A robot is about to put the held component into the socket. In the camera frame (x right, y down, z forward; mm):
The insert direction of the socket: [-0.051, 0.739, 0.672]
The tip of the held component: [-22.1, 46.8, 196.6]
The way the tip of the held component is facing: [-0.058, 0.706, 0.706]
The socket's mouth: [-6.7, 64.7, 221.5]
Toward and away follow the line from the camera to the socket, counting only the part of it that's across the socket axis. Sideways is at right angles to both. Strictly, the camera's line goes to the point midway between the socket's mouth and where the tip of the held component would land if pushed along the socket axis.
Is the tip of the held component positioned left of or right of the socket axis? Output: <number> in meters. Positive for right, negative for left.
-0.0172

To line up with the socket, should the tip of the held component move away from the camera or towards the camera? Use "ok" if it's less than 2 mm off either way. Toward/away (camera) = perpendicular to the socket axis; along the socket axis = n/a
Away

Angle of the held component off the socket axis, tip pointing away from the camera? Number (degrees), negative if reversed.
3
